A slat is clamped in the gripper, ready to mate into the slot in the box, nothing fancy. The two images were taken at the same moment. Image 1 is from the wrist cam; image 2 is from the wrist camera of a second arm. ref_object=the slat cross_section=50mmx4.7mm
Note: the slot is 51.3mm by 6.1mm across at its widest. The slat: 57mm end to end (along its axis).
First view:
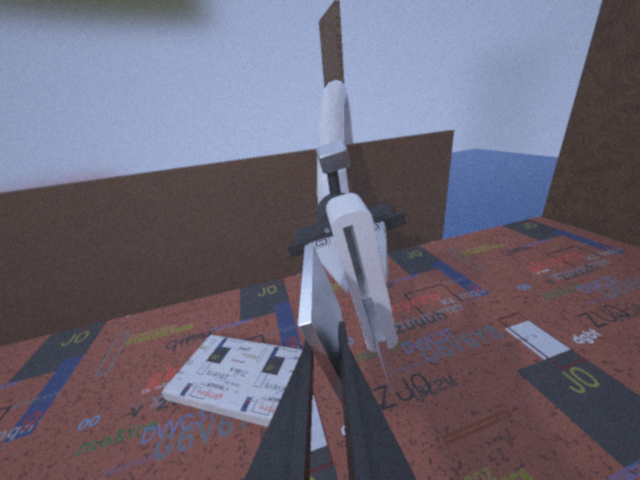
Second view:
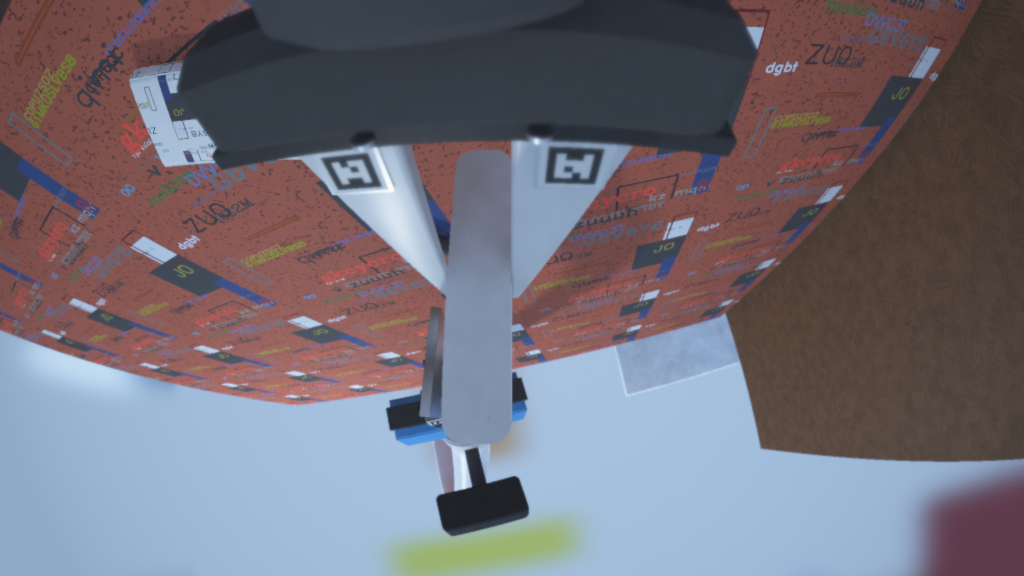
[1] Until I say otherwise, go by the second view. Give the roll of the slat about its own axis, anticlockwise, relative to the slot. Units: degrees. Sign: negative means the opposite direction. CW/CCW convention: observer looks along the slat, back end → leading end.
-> 3
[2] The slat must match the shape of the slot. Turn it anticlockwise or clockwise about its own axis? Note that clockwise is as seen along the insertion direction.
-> clockwise
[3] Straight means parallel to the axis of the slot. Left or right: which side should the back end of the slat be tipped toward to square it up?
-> Right
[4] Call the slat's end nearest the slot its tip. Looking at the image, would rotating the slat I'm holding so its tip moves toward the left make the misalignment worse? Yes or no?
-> No
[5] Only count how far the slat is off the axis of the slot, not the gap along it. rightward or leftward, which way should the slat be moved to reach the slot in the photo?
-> rightward
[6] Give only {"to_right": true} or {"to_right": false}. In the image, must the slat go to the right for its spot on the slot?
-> {"to_right": true}
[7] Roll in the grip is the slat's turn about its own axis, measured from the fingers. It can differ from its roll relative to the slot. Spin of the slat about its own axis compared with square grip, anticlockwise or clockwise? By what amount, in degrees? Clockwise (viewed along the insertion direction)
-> anticlockwise, 18°
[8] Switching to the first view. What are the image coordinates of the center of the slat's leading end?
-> (324, 279)
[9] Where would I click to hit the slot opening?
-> (357, 263)
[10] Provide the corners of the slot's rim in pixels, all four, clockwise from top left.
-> (342, 227), (352, 224), (370, 293), (361, 295)
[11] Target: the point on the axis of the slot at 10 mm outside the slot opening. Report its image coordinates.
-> (361, 272)
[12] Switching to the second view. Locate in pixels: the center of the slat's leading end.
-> (429, 360)
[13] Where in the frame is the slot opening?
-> (476, 358)
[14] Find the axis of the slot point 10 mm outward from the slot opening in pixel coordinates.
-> (478, 361)
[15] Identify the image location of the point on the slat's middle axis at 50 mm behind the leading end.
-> (441, 374)
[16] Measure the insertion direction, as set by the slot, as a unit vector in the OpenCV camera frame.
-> [0.00, -0.33, -0.94]
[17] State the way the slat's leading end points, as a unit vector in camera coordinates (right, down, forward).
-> [0.07, -0.34, -0.94]
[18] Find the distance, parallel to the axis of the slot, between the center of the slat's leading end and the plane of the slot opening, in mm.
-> 7.0 mm
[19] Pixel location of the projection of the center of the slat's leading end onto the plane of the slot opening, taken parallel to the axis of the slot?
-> (426, 358)
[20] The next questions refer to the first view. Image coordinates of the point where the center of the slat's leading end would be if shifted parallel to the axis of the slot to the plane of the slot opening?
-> (323, 272)
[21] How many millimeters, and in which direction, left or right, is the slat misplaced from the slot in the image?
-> 21.5 mm, left
